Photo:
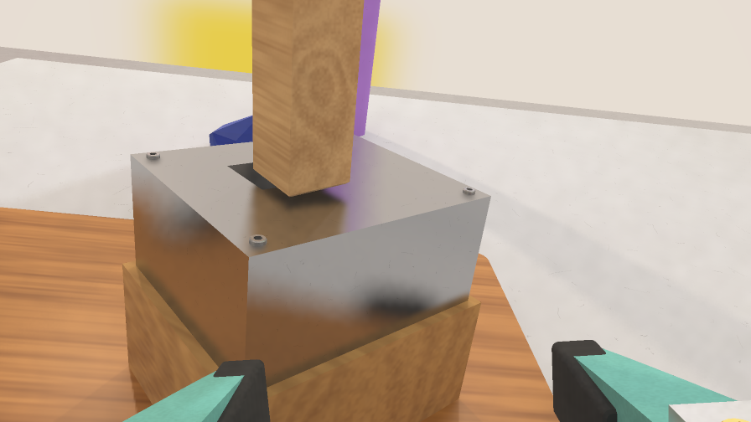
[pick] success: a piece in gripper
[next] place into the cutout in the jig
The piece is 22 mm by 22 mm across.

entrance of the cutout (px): (275, 172)
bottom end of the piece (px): (301, 177)
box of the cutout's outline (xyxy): [227, 158, 323, 189]
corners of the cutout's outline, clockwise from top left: (227, 165), (286, 158), (323, 179), (262, 189)
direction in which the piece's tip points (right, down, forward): [-0.09, 0.89, 0.45]
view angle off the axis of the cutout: 70°
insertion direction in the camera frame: [-0.12, 0.91, 0.38]
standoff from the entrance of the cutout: 2.5 mm
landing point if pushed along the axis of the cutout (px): (300, 185)
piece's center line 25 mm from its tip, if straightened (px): (307, 100)
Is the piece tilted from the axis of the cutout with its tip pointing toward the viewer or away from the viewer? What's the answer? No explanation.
away
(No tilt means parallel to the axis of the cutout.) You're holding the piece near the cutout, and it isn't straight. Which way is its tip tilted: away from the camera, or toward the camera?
away
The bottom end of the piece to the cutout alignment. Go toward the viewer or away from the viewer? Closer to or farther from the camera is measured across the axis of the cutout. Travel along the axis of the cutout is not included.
away
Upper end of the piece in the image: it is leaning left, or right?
left
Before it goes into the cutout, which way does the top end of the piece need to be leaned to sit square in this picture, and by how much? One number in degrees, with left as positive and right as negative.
-2°
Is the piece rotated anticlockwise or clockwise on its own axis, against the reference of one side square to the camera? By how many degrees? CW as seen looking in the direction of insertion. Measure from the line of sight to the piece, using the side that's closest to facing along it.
32° anticlockwise
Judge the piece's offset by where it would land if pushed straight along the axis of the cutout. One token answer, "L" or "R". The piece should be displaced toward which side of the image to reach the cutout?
L
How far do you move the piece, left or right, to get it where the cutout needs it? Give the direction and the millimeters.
8.4 mm left
